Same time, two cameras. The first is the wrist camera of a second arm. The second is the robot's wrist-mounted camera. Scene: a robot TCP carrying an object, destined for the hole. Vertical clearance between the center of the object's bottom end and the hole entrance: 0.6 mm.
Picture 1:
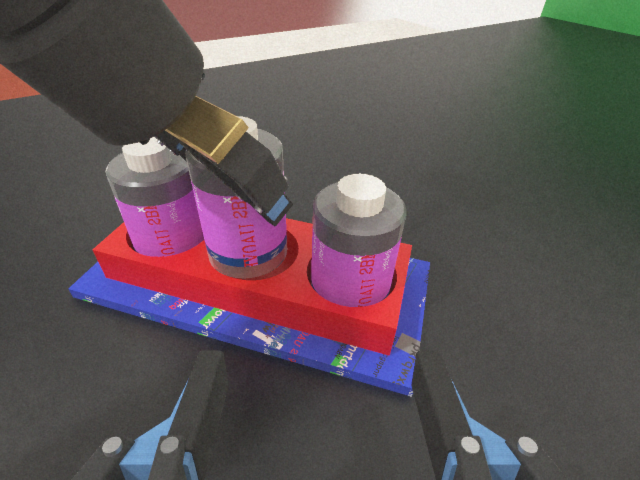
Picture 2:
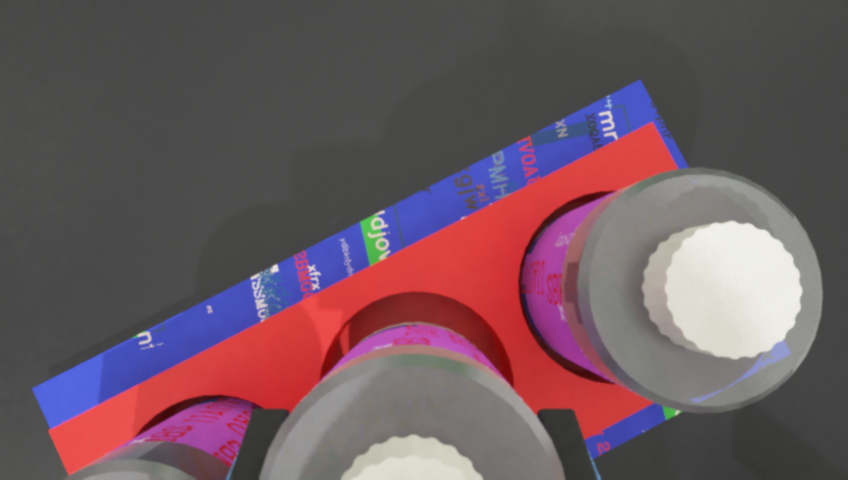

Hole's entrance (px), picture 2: (416,389)
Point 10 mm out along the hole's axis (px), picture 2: (416,395)
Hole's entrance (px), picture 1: (255,249)

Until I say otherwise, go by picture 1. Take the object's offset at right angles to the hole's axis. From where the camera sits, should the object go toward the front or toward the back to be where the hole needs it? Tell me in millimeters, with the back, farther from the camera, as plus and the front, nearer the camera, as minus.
+3.2 mm

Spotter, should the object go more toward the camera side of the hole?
No
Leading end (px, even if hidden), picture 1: (248,252)
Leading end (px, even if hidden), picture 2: (415,410)
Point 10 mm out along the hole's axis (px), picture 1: (254,238)

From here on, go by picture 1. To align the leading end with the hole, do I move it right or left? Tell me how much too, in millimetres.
Right, 5.5 mm

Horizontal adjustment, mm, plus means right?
5.5 mm
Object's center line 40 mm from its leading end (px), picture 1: (242,207)
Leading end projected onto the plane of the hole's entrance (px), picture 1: (248,252)
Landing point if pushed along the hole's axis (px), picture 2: (415,409)

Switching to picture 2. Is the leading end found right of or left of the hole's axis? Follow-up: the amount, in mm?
Left, 0.4 mm

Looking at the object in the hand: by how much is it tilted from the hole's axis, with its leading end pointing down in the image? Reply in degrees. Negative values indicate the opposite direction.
0.0
